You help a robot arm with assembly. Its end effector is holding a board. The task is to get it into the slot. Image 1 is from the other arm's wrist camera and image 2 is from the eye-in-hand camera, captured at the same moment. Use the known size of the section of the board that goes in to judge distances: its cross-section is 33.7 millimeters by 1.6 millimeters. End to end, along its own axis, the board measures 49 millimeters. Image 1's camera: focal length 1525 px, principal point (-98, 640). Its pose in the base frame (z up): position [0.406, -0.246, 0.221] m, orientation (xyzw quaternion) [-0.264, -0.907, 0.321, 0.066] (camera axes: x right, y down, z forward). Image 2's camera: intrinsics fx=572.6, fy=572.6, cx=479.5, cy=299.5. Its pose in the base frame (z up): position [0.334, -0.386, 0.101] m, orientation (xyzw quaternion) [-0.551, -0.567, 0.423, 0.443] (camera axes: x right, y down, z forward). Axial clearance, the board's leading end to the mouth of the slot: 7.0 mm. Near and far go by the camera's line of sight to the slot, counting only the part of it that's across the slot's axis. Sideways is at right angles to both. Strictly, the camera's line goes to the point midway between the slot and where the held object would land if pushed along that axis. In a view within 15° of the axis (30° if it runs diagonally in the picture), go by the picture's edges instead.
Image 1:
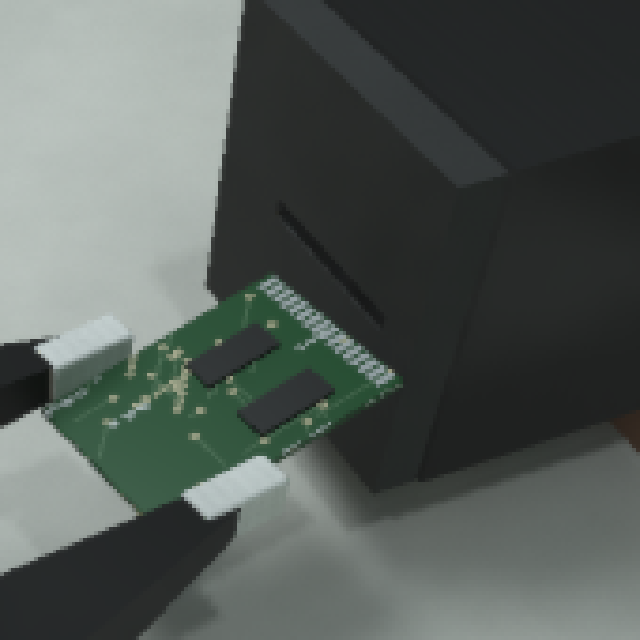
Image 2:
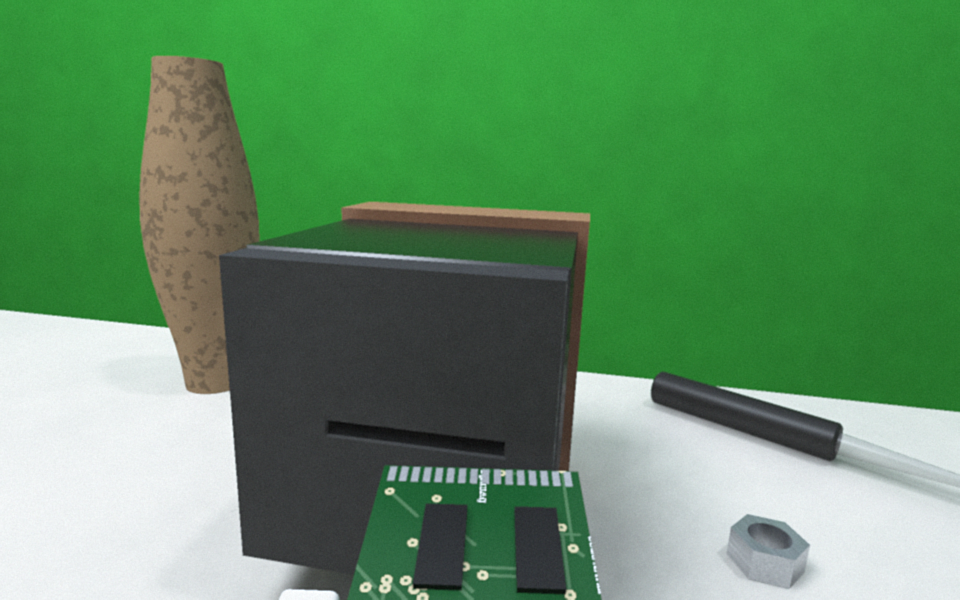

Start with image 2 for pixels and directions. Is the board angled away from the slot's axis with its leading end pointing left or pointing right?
Left
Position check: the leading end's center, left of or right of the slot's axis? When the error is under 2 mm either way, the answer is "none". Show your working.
Leading end at (480, 471), slot at (413, 438)
Gap along the axis ≈ 7.0 mm
Pushed straight in, it lands at (487, 451)
Its miss has a component of 72.7 px right
Scale that way ≈ 5.32 px/mm
Offset = 72.7 / 5.32 = 13.7 mm
Final answer: Right
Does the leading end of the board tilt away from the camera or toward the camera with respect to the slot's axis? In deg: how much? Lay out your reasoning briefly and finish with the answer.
Leading end at (480, 471)
20 mm back along its center line: (476, 565)
If it were straight, that would be at (454, 545)
The difference has a component of 10.6 px away from the camera
At about 5.87 px/mm, that's 10.6 / 5.87 = 1.8 mm
Its tail end leans asin(1.8 / 20) = 5° that way, so its leading end points toward the camera
Final answer: 5° toward
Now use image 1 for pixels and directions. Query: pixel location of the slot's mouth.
(327, 263)
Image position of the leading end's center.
(335, 327)
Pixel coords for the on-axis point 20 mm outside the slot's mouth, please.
(226, 294)
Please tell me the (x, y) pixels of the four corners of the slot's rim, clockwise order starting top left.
(279, 201), (383, 317), (380, 330), (276, 215)
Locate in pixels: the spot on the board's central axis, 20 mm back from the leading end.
(239, 385)
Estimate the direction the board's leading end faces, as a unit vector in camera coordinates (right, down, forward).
[0.85, -0.51, 0.15]
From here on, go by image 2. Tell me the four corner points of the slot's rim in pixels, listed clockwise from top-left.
(326, 421), (504, 443), (503, 457), (327, 434)
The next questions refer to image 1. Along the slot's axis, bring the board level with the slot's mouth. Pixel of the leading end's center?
(371, 316)
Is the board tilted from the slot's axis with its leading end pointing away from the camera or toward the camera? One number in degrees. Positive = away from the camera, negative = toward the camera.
0
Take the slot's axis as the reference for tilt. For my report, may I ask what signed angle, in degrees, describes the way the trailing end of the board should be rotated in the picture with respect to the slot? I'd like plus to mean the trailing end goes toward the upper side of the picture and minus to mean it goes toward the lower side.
+13°
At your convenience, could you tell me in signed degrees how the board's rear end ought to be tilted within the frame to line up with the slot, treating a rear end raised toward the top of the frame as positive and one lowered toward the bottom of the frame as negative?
+13°
